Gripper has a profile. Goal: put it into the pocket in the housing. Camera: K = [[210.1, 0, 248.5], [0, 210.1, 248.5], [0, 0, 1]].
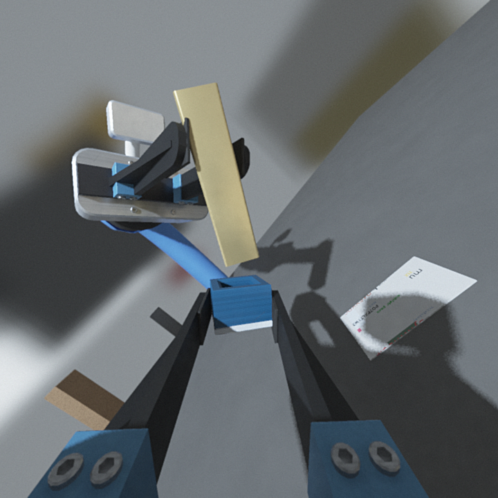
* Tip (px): [240, 256]
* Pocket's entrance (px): [237, 281]
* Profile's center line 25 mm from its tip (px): [229, 216]
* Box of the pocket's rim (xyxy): [219, 277, 257, 286]
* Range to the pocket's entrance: 13.5 cm
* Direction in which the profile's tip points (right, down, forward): [0.24, 0.92, 0.31]
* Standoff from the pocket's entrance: 16 mm
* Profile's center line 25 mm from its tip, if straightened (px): [238, 214]
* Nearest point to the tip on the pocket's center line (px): [235, 256]
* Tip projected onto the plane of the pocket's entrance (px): [241, 282]
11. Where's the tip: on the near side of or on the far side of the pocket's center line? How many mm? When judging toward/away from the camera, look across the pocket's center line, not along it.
Hard to tell from this view: somewhere between 7 mm to the near side and 5 mm to the far side. I'd look again from closer, or from another side.
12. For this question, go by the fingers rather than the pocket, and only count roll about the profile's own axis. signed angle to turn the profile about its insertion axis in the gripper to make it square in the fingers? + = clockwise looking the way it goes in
-30°
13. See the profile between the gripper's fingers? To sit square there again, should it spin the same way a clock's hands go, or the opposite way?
It should spin the opposite way to a clock's hands, by 30°.
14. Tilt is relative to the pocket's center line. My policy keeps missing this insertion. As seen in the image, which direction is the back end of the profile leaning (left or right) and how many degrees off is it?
Left, 11 degrees
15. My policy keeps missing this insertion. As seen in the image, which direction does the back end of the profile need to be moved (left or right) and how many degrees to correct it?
Right, 11 degrees
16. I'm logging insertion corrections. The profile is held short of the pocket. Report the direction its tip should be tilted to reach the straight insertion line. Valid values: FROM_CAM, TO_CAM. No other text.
TO_CAM
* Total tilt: 18°
